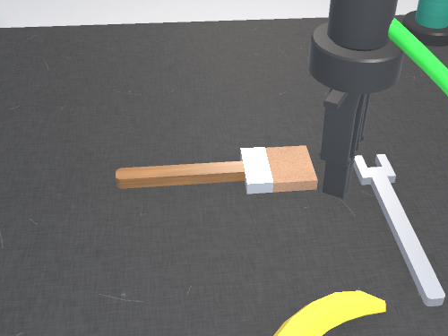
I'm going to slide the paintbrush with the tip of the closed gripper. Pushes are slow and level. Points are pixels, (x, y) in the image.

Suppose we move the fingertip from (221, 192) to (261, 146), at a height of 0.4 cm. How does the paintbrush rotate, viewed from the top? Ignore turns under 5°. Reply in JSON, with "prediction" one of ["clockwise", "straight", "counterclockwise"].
{"prediction": "clockwise"}
